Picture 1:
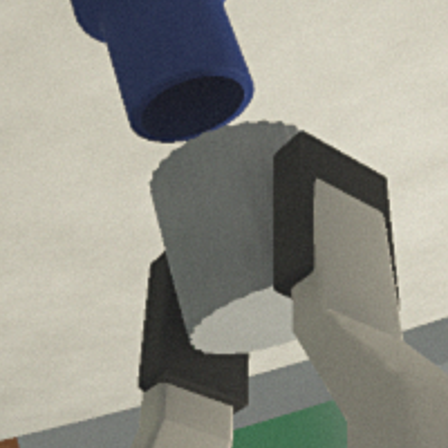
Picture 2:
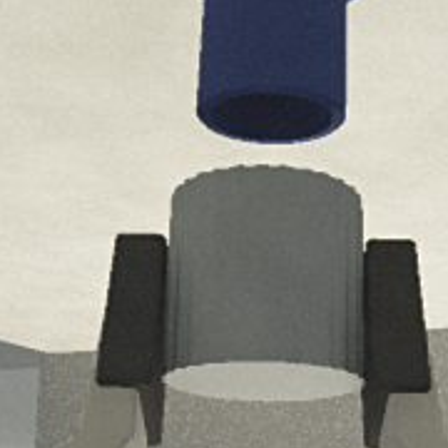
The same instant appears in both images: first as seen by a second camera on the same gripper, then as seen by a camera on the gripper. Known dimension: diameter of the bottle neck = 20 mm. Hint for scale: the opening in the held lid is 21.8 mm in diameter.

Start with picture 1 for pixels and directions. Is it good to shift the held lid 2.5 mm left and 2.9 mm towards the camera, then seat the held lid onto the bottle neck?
Not yet. Swing the held lid's back end 3 degrees right and 3 degrees away from the camera, pivoting on its leading end. Then make that move, and push it straight on.
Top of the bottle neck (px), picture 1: (193, 108)
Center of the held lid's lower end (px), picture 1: (232, 169)
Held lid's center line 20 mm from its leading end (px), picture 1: (270, 290)
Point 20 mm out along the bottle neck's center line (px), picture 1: (233, 224)
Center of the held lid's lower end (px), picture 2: (266, 202)
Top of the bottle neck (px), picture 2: (271, 118)
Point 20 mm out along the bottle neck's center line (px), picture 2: (266, 265)
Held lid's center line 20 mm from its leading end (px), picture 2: (264, 350)
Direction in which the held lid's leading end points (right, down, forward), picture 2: [-0.01, -0.92, 0.40]
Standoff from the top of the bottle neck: 10.5 mm
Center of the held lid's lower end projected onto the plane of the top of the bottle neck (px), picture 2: (269, 129)
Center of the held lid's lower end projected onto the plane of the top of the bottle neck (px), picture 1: (211, 111)
